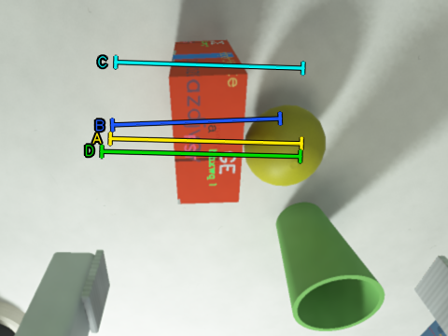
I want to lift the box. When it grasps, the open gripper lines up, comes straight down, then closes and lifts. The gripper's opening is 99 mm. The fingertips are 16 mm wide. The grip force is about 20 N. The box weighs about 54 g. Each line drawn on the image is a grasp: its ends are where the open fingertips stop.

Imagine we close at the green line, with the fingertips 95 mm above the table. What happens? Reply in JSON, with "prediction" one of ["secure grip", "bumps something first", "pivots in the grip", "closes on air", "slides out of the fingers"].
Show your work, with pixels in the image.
Open fingertips: (101, 151) and (300, 156)
Way in: clear.
Between the pads: nothing. They close 3 mm short of it.
Answer: {"prediction": "closes on air"}
